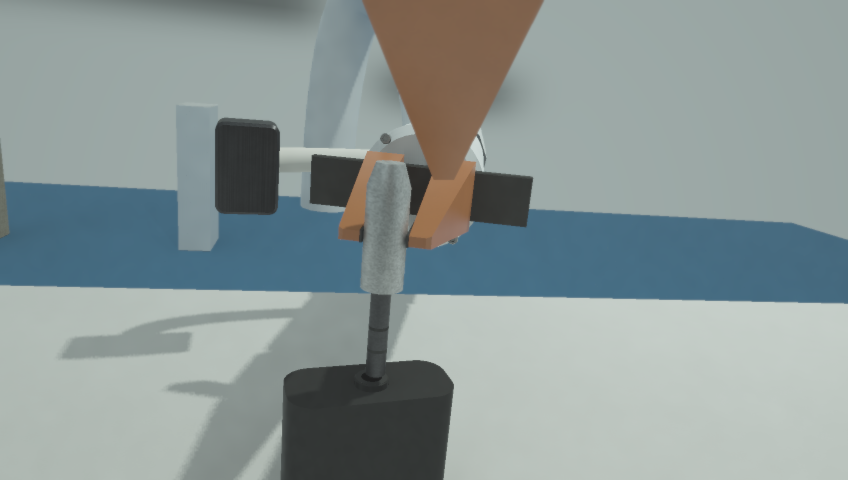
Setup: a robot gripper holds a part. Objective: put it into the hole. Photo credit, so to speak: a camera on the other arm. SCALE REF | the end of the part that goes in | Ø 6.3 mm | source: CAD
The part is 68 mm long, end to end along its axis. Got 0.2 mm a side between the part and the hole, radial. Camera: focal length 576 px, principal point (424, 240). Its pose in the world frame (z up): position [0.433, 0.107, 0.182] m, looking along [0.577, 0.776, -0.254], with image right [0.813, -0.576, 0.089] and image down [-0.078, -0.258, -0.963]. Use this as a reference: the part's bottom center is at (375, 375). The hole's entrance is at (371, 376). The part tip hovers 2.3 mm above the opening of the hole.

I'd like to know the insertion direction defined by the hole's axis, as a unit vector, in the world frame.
[0.00, 0.00, -1.00]

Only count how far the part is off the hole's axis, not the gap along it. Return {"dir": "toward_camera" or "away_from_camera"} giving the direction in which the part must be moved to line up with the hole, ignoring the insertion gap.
{"dir": "away_from_camera"}

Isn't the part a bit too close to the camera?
Yes

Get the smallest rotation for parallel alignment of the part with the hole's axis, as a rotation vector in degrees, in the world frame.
[0, 0, 0]

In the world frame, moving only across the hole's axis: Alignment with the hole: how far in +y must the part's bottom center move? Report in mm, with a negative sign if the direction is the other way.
3
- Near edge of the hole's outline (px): (371, 382)
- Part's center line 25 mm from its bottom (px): (380, 302)
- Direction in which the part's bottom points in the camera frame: [-0.09, 0.96, 0.25]
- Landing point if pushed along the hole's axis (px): (374, 381)
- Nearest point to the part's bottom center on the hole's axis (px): (372, 370)
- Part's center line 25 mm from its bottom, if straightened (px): (380, 302)
